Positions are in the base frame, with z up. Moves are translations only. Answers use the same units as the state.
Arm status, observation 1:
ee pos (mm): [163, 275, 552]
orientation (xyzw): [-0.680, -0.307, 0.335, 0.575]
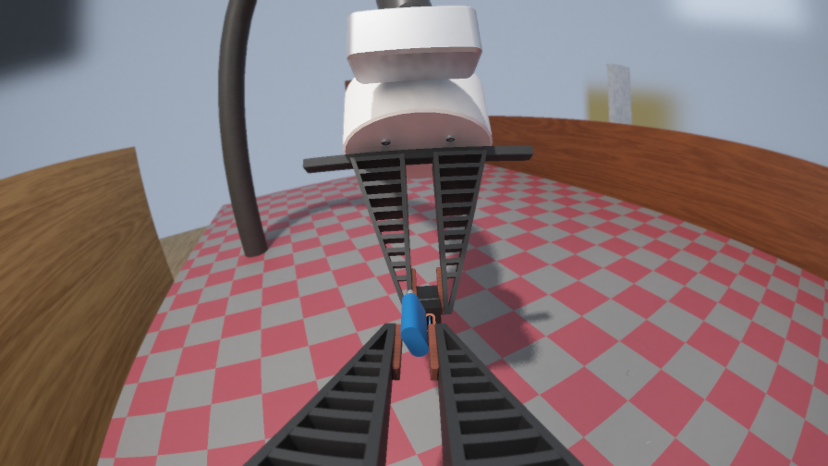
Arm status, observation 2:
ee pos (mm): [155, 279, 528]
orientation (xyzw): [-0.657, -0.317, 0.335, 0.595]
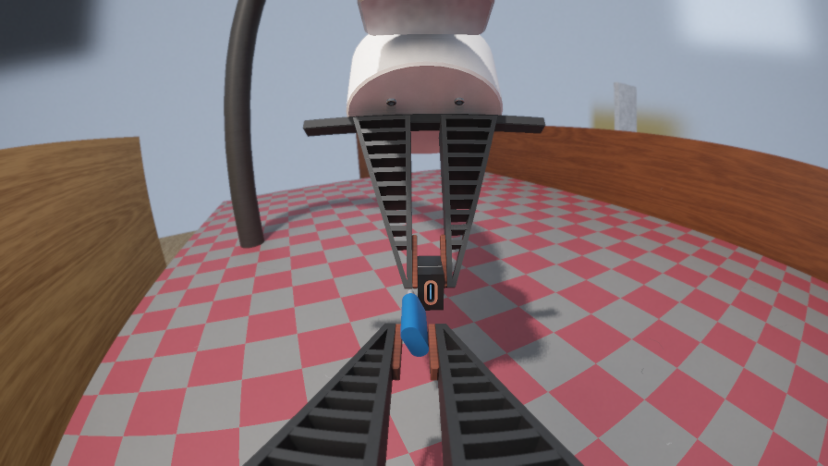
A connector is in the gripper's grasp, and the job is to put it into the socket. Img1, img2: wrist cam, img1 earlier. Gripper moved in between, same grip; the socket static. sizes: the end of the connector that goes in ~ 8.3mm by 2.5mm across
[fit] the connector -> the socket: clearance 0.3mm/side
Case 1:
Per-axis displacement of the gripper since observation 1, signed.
[-8, 4, -24]

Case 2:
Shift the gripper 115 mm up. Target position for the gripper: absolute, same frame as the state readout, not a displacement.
[155, 279, 643]
